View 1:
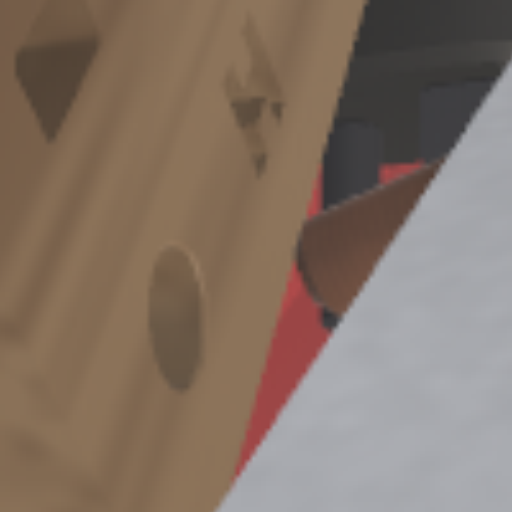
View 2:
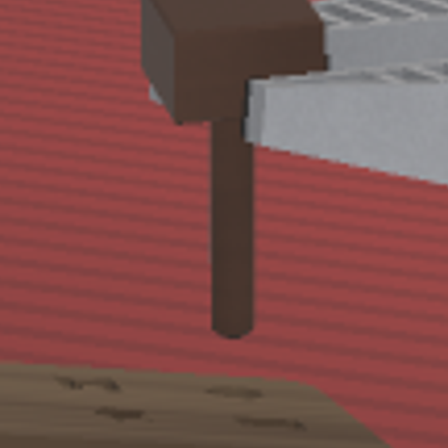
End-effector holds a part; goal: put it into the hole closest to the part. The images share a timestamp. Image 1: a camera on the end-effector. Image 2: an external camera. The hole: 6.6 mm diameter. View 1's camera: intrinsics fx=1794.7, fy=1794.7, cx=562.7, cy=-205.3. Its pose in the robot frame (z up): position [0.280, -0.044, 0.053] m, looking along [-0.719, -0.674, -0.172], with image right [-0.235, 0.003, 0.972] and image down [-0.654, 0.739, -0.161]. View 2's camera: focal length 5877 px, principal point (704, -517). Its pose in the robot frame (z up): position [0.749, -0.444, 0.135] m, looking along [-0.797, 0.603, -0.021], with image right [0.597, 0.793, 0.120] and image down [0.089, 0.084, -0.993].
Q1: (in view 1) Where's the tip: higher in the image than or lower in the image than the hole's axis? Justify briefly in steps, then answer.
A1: Tip at (311, 273), hole at (179, 315)
Gap along the axis ≈ 6.7 mm
Pushed straight in, it lands at (180, 289)
Its miss has a component of 25.7 px toward the top of the picture
Scale that way ≈ 21.45 px/mm
Offset = 25.7 / 21.45 = 1.2 mm
So: Higher

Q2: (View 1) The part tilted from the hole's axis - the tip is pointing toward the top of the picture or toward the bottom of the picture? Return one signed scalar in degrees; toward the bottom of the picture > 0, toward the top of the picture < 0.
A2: 16
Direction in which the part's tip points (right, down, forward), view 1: [-0.90, 0.42, 0.11]
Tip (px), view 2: (233, 332)
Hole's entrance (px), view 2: (233, 392)
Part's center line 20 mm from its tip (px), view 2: (232, 163)
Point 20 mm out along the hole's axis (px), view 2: (254, 212)
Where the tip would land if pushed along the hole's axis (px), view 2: (226, 392)

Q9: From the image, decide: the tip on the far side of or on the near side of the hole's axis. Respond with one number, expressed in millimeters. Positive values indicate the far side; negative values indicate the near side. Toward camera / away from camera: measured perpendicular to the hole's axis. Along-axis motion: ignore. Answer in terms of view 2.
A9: -0.9

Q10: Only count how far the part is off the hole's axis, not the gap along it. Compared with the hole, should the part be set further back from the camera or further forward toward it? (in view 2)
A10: Further back
